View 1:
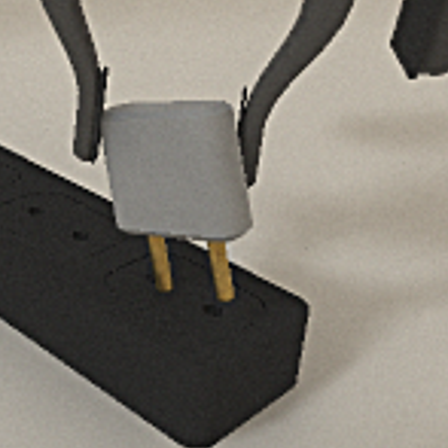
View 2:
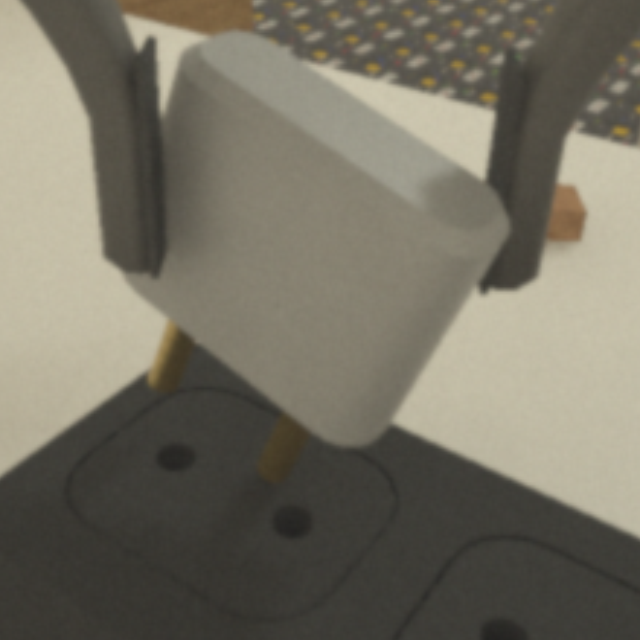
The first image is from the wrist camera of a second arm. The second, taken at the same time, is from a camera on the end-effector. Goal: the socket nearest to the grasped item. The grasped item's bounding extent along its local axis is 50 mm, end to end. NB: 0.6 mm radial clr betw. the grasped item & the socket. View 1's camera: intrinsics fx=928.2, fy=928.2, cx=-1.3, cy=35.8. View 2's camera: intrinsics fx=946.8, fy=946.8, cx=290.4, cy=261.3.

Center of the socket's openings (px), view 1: (184, 294)
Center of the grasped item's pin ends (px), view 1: (194, 294)
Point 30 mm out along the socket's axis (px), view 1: (197, 191)
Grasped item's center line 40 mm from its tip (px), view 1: (167, 142)
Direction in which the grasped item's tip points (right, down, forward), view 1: [0.18, 0.98, 0.06]
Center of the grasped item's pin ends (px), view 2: (216, 426)
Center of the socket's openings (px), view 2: (232, 488)
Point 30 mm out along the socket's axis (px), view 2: (231, 293)
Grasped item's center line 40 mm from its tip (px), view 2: (316, 197)
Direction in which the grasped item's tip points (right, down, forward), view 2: [-0.31, 0.72, 0.62]
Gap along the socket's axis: 4.5 mm
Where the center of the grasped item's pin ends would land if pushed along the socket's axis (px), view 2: (216, 451)
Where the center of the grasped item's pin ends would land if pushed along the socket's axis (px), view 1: (192, 309)

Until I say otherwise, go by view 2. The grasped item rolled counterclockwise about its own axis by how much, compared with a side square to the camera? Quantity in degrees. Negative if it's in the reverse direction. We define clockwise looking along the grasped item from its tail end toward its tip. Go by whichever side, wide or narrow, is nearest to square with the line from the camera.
-20

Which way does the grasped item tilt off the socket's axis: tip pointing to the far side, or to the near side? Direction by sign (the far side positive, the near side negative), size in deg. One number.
11

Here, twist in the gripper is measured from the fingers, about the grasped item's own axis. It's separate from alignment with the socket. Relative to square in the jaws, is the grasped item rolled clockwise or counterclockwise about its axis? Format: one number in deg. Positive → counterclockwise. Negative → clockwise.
-32

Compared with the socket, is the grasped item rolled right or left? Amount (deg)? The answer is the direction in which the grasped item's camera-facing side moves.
Right, 2°

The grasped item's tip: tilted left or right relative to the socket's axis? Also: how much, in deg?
Left, 16°

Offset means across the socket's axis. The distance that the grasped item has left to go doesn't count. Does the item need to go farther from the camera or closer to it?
Closer to the camera, by 6.9 mm.

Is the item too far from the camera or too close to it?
Too far from the camera, by 6.9 mm.

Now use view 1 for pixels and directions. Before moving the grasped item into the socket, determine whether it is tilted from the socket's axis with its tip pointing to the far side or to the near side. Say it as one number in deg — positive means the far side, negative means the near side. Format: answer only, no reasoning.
-9

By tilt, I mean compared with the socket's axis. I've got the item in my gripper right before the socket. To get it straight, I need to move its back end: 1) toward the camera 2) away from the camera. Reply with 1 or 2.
1

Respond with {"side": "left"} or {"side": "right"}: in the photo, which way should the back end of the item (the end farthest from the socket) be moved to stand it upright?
{"side": "right"}

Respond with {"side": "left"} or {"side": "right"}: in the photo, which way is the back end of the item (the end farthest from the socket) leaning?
{"side": "left"}
